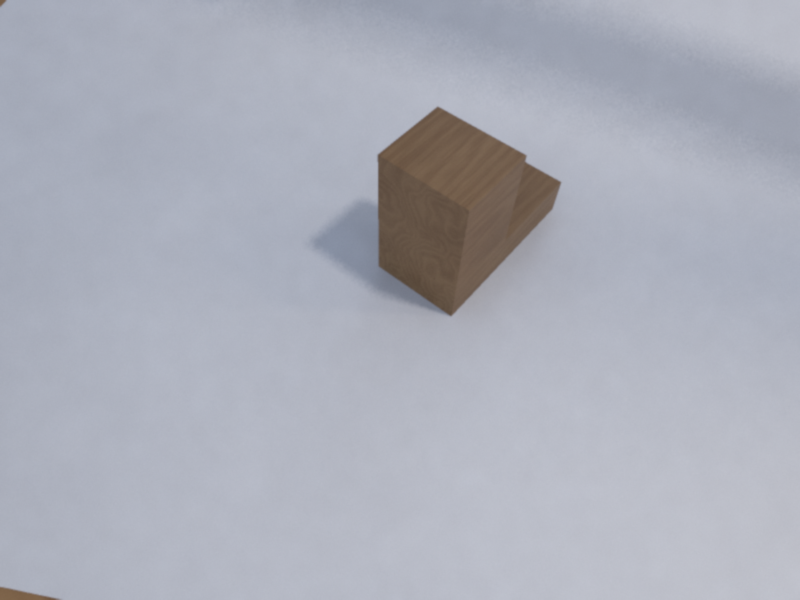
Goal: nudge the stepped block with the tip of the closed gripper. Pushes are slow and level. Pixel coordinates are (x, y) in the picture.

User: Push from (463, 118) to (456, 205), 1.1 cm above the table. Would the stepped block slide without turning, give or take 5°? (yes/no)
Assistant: no
